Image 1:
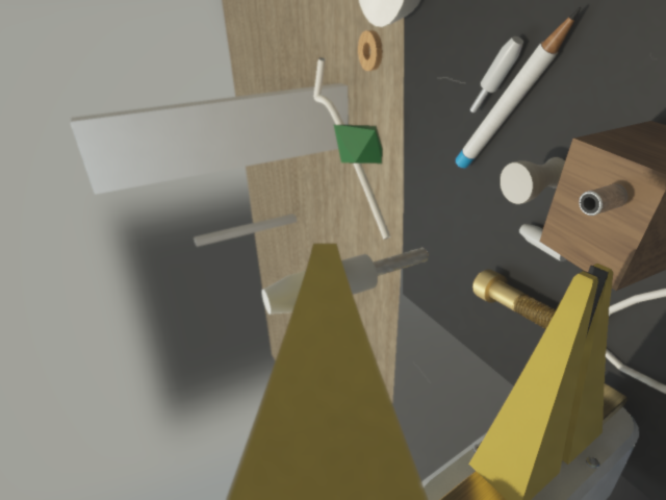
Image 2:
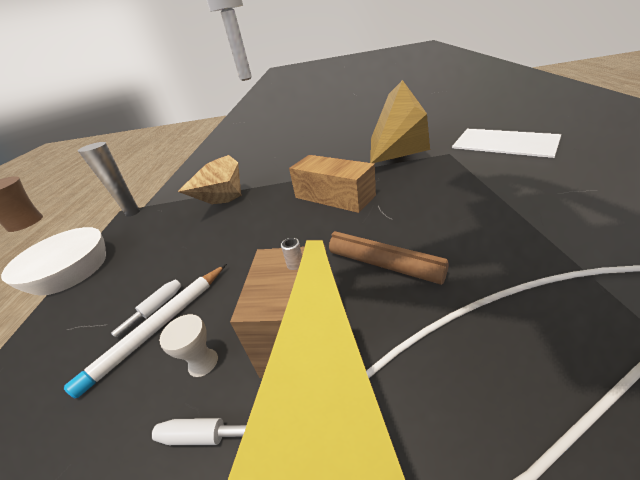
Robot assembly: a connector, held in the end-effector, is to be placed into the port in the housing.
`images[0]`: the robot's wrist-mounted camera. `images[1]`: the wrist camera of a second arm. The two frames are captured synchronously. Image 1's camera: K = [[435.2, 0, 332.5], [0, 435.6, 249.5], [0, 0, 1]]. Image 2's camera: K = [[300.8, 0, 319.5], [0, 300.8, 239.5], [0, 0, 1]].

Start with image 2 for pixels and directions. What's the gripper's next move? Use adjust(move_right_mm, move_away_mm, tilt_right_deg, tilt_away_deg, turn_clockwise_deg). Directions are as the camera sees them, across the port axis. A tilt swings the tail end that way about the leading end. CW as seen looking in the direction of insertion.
adjust(0.1, 0.0, 0, 0, 0)
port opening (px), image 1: (589, 203)
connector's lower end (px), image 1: (425, 253)
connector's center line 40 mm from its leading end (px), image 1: (290, 294)
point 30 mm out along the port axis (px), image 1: (522, 224)
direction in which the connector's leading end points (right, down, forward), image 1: [0.90, -0.25, 0.35]
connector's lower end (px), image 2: (246, 79)
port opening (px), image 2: (289, 242)
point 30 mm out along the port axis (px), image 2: (273, 182)
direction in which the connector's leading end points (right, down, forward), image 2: [0.15, 0.78, 0.60]
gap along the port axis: 65.9 mm
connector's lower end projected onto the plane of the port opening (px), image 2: (289, 242)
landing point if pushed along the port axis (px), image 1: (589, 203)
